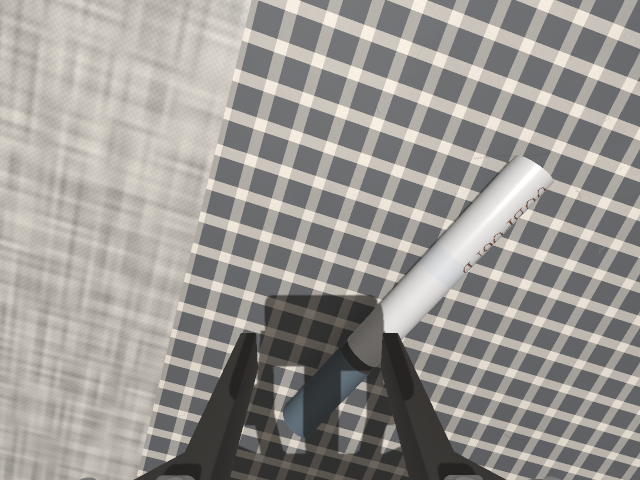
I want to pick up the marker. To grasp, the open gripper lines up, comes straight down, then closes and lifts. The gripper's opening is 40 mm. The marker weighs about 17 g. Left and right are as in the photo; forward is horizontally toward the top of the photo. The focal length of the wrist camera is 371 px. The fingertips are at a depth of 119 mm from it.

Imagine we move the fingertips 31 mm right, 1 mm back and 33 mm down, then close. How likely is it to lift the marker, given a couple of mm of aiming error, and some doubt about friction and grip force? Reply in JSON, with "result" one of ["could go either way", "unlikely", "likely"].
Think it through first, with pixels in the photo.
Open fingertips: (347, 306) and (445, 306)
Their height above the table: 6 mm
Way in: clear.
The fingers overlap it by 10 mm from their tips.
Width at the pads: 29 mm
Once gripped, the pads press on it head-on.
Weight: about 17 g
Center of mass: (402, 308), 0 mm horizontally from the middle of where it's gripped
The pads can hold that.
Answer: {"result": "likely"}
